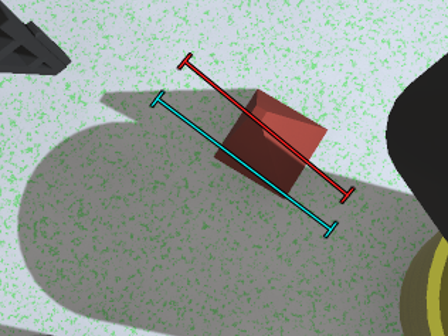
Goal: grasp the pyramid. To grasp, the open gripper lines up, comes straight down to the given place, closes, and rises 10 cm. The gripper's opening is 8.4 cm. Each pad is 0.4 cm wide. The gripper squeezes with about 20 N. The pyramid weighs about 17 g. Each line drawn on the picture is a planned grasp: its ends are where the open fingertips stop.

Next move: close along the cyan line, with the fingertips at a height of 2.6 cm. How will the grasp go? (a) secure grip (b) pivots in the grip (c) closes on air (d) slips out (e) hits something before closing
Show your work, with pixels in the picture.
Open fingertips: [157, 98] and [330, 229]
Way in: clear.
Between the pads: nothing. They close 0.6 cm to the side of it.
Answer: c
